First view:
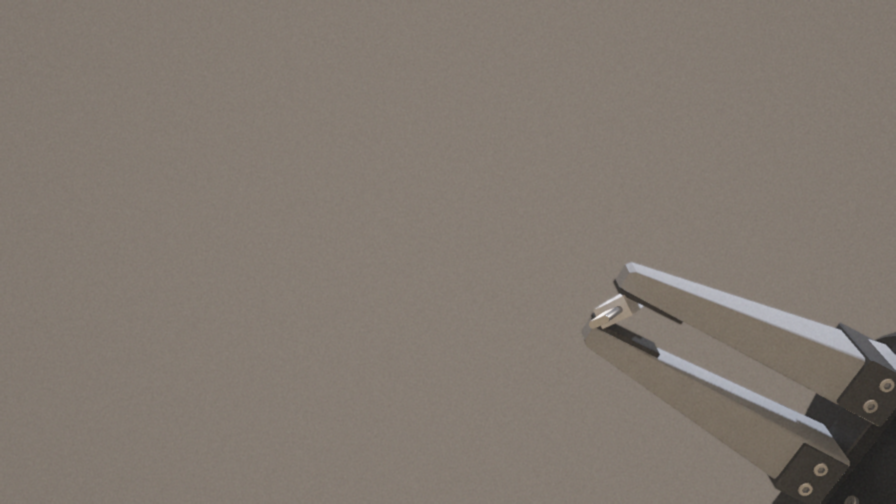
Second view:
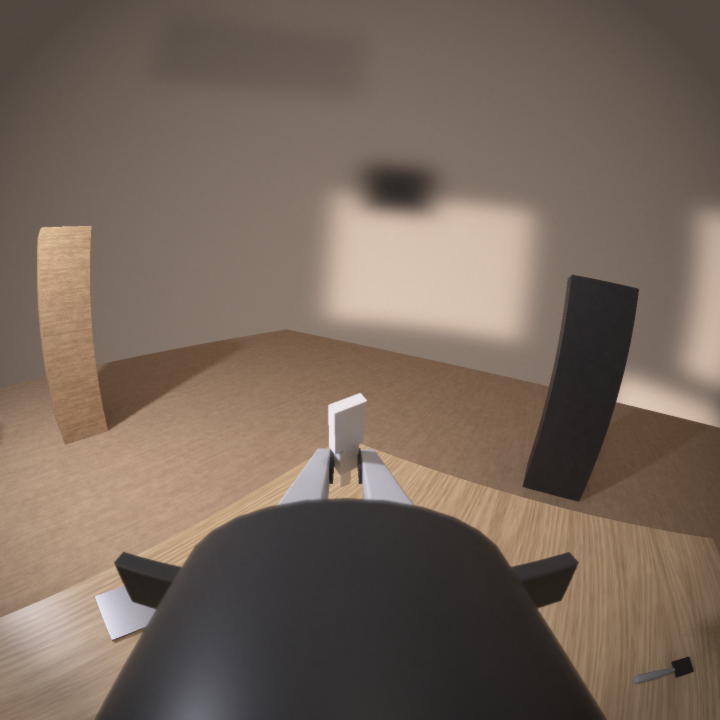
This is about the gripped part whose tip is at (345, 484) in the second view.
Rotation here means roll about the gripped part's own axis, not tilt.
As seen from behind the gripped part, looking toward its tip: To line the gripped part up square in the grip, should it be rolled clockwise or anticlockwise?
clockwise
